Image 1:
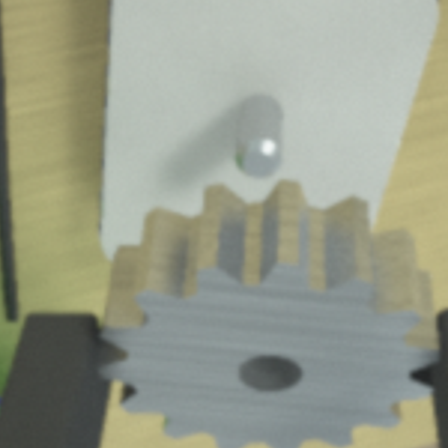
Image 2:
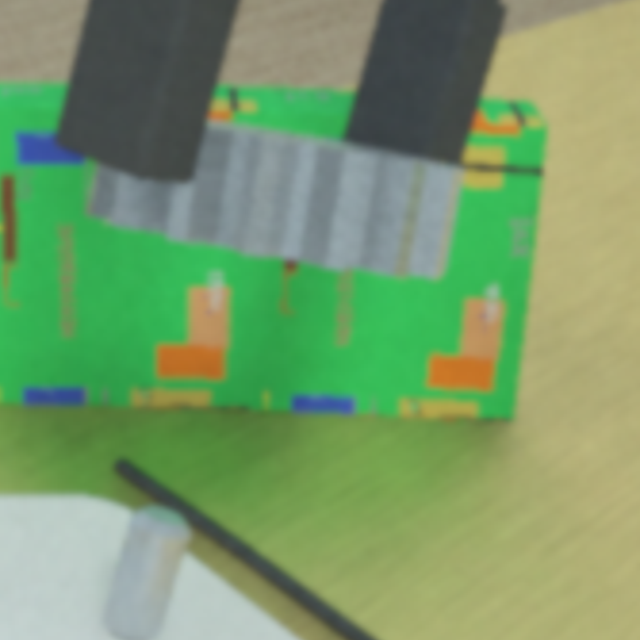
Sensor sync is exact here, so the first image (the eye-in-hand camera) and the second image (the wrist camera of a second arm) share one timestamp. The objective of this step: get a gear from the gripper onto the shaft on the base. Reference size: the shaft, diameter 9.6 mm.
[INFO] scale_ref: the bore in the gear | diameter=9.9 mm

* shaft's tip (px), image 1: [258, 164]
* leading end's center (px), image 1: [271, 295]
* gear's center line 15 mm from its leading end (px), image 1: [270, 372]
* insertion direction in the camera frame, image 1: [-0.03, -0.71, 0.71]
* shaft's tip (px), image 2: [163, 515]
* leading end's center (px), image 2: [266, 240]
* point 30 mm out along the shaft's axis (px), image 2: [216, 332]
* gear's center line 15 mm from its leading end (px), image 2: [283, 137]
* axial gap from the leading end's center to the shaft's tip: 46.6 mm
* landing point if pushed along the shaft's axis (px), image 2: [178, 536]
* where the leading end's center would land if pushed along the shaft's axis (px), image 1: [276, 135]
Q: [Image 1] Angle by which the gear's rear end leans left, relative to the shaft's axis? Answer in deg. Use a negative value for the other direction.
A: 0
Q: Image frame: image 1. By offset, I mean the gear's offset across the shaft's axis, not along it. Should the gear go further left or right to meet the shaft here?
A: left
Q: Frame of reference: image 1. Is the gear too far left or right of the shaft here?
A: right
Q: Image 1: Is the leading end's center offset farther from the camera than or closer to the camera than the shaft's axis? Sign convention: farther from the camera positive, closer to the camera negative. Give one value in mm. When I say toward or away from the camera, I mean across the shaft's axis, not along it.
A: -7.0
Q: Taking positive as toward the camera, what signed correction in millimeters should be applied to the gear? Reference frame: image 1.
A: -7.0 mm
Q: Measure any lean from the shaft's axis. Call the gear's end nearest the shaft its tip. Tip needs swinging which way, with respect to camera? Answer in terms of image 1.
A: Away from the camera.
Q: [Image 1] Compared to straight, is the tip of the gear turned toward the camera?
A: Yes
